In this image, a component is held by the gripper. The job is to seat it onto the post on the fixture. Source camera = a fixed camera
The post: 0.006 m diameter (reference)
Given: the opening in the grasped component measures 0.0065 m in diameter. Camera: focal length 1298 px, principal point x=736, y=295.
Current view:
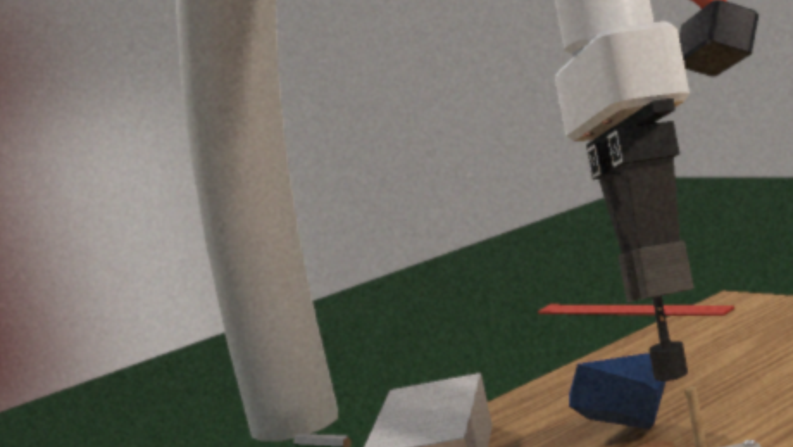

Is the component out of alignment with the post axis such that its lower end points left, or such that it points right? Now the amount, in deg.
0 degrees

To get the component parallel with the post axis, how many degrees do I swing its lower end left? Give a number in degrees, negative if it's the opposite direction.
0

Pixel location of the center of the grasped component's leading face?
x=671, y=375

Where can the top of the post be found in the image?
x=690, y=388

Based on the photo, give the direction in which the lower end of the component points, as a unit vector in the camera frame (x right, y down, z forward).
[0.16, 0.95, 0.26]

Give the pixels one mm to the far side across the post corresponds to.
0.6

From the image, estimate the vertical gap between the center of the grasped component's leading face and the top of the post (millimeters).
9.0

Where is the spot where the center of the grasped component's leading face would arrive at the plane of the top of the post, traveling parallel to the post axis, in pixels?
x=674, y=391

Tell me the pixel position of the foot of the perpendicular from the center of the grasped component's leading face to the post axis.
x=687, y=372
